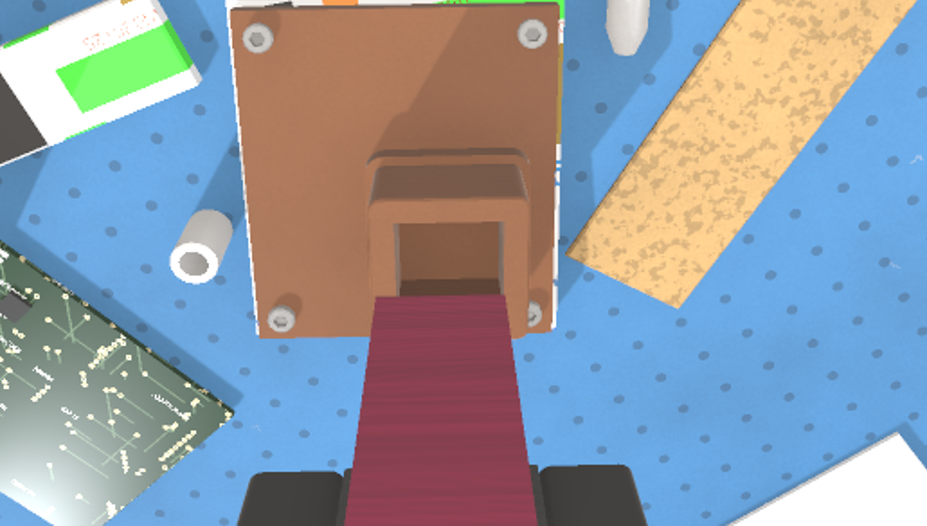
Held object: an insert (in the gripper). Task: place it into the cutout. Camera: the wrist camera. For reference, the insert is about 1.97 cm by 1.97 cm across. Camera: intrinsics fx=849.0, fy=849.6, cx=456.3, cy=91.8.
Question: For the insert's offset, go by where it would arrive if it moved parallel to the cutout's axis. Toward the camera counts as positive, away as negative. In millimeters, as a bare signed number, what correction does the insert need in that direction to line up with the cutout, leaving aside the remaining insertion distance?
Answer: -4.1
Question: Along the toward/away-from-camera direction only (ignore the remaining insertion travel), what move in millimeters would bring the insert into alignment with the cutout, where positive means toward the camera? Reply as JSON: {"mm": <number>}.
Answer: {"mm": -4.1}
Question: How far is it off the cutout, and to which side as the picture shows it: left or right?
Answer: 1.6 mm to the left
